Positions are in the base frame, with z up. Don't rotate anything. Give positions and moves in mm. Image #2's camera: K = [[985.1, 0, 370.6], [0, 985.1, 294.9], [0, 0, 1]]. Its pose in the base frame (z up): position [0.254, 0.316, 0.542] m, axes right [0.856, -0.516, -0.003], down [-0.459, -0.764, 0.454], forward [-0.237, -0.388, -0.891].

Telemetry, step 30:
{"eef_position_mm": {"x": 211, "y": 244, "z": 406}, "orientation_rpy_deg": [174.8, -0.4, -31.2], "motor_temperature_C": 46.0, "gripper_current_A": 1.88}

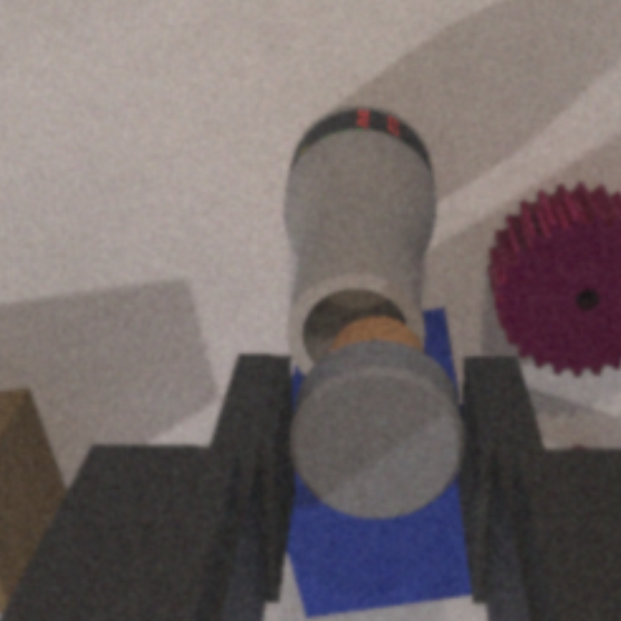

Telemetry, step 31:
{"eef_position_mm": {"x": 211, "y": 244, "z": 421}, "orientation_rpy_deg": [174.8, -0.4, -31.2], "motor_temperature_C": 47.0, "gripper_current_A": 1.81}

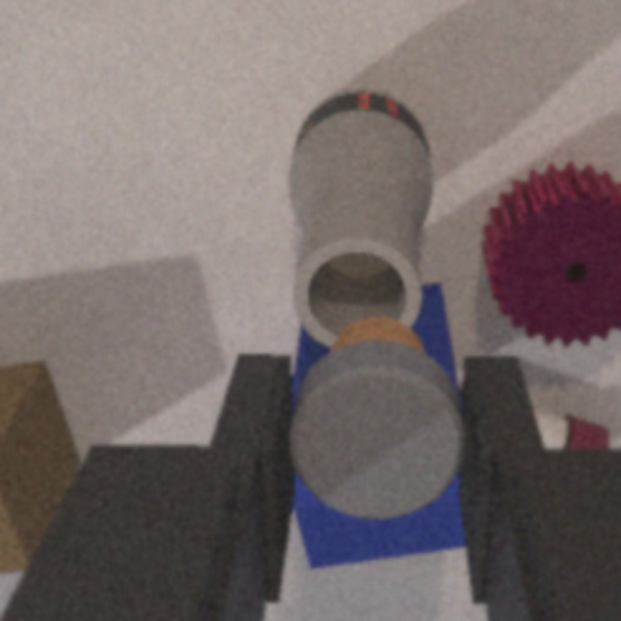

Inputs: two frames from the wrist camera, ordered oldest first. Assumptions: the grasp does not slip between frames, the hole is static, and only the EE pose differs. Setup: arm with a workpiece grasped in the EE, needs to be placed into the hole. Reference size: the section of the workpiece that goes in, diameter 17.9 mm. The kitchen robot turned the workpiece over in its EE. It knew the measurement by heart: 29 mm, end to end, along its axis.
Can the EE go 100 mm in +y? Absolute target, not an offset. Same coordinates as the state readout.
{"x": 211, "y": 344, "z": 421}
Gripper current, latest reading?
1.81 A
